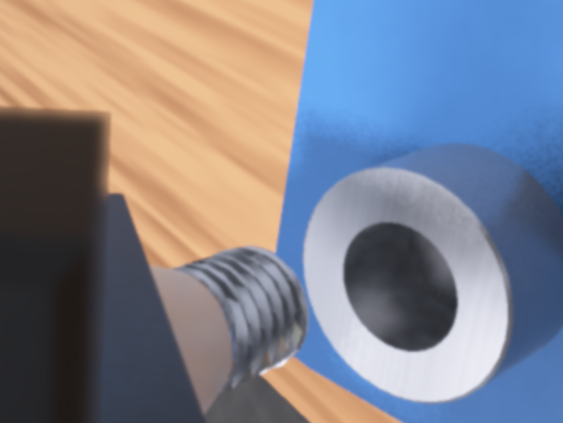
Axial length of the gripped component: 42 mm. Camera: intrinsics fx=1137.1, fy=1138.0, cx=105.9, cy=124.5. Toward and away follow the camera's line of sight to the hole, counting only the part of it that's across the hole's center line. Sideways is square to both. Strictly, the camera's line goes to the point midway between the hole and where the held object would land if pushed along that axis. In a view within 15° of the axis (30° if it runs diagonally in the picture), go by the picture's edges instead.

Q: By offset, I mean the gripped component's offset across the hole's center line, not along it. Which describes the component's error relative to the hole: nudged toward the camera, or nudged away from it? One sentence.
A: It's nudged away from the camera.
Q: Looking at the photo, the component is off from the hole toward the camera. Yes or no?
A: No
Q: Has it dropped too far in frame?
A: No
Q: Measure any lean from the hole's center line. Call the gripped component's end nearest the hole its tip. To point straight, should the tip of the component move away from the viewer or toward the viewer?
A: toward
